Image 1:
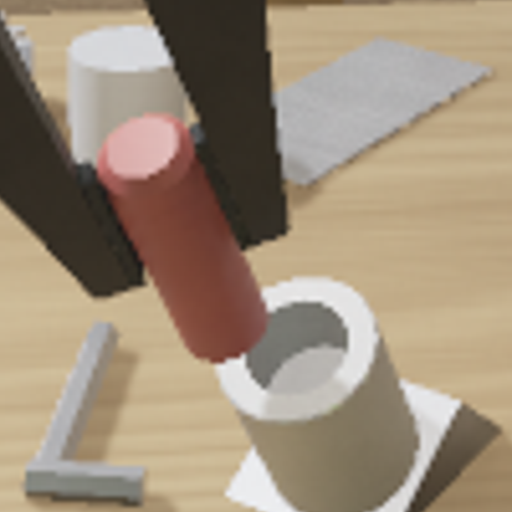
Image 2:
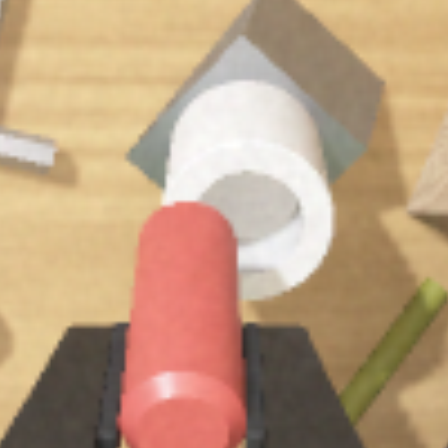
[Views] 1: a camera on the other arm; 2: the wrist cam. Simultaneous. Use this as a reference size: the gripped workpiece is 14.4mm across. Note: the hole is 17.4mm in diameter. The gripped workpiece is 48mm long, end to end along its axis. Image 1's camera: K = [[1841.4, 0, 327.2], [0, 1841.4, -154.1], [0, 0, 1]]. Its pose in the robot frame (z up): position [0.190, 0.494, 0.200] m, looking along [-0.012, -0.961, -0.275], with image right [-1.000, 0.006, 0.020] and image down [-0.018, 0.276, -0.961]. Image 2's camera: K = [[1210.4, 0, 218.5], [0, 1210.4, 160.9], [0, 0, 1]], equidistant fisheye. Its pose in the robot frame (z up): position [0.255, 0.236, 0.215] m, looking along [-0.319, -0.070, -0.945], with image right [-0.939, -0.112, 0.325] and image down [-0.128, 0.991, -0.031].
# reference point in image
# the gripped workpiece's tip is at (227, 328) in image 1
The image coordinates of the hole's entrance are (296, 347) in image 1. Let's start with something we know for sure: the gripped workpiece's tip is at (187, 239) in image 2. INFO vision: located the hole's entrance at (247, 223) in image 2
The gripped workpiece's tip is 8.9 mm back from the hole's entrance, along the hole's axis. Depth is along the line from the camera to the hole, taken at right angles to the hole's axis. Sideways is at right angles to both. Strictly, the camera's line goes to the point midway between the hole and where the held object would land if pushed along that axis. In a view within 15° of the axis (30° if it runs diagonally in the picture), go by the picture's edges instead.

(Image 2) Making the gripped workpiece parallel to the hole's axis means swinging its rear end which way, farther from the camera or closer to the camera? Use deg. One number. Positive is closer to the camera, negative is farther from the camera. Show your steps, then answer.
If it were straight, the gripped workpiece would be seen about 24° from end-on
It's seen about 27° from end-on
Its rear end leans 27 - 24 = 3° farther from the camera, so its tip points closer to the camera
So: +3

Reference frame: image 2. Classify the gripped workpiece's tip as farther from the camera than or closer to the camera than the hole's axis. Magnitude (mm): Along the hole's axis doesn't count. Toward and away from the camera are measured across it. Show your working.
Image 2: tip at (187, 239), hole at (247, 223)
Image 1: tip at (227, 328), hole at (296, 347)
Let g be the gap along the axis, d the offset away from image 2's camera, and s the offset to the right in image 2
s ≈ -8.9 mm
In image 2 it looks 2.1 mm out along the axis: 0.4 g + 0.92 d + 0.06 s = 2.1
In image 1 it looks 7.3 mm out along the axis: 0.59 g - 0.8 d - 0.13 s = 7.3
Solving: g = 9.0 mm, d = -1.0 mm
So: closer, 1.0 mm

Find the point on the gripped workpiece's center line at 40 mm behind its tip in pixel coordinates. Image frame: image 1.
(158, 180)

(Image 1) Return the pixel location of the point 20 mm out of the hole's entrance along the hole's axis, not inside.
(263, 275)

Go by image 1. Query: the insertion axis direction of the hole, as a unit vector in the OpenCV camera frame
[0.24, 0.73, 0.64]

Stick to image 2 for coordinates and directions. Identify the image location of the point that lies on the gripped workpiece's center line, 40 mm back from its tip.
(183, 393)

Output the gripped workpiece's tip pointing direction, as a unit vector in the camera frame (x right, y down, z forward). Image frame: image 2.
[-0.01, -0.39, 0.92]

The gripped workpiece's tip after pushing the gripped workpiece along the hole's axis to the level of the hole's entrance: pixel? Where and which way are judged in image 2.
(189, 215)

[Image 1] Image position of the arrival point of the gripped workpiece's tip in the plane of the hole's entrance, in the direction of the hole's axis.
(242, 359)

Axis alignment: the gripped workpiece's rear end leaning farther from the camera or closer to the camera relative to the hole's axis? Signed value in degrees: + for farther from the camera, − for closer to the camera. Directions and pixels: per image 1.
-3

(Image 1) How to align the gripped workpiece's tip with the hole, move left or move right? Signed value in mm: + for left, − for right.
-8.6
